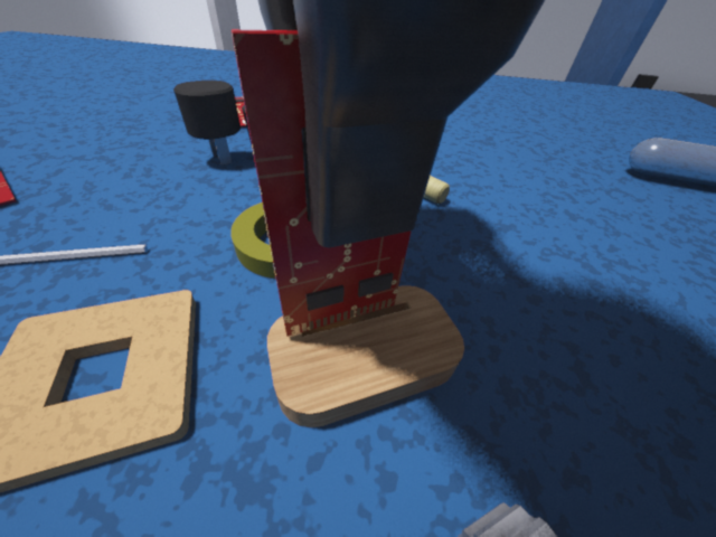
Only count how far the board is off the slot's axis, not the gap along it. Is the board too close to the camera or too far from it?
Too close
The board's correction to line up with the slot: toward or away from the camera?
Away
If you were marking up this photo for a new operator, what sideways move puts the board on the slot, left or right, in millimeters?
Right, 4.4 mm
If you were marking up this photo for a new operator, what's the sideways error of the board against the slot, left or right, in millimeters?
Left, 4.4 mm
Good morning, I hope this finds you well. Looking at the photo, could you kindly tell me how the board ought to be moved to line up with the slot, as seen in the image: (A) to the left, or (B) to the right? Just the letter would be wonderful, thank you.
B
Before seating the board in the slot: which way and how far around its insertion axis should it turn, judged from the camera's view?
clockwise 3°
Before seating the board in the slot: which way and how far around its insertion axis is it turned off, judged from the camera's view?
counterclockwise 3°
